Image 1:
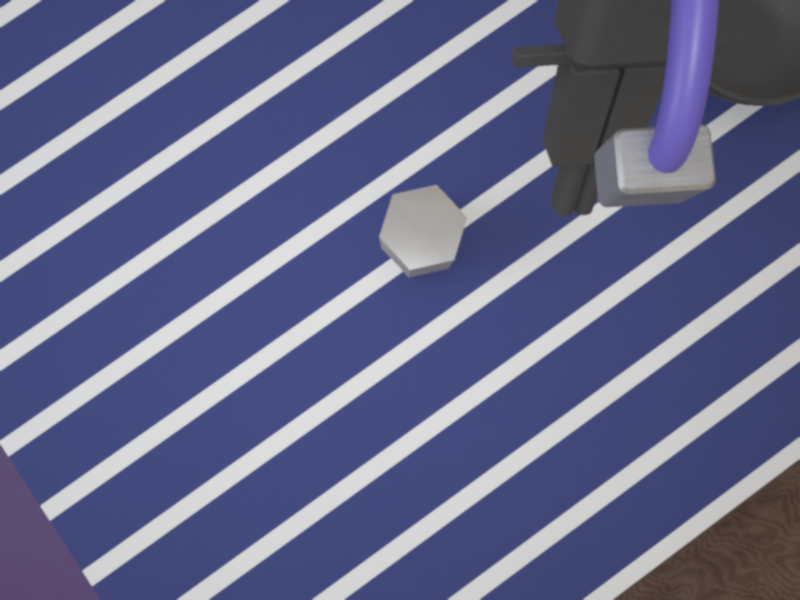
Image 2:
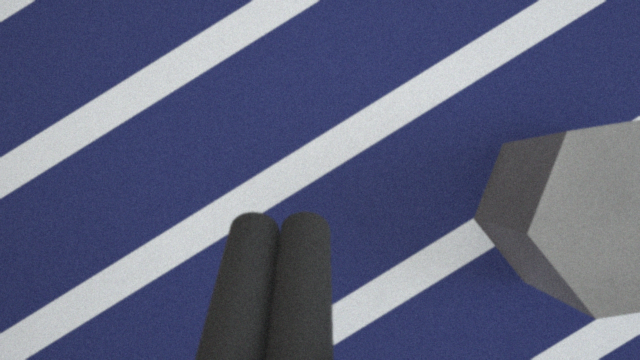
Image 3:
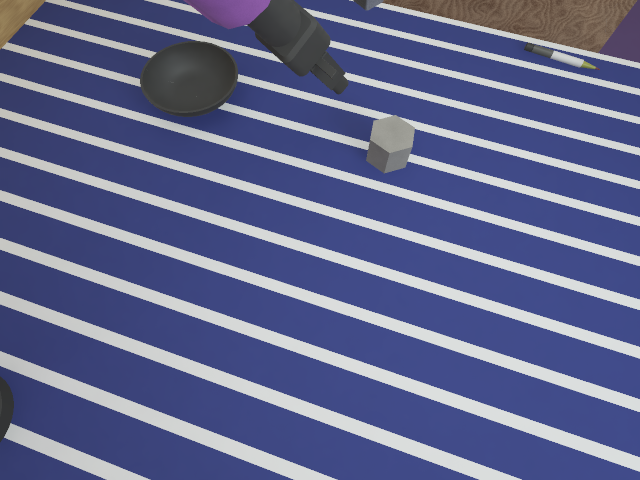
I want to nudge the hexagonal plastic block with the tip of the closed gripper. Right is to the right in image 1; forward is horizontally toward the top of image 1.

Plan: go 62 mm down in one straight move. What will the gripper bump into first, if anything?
The table
